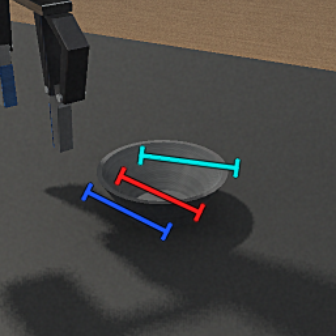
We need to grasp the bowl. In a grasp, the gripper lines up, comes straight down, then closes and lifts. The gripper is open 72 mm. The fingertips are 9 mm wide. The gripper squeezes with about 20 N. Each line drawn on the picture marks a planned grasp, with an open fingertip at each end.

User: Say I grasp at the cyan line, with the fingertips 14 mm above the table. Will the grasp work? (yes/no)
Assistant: no
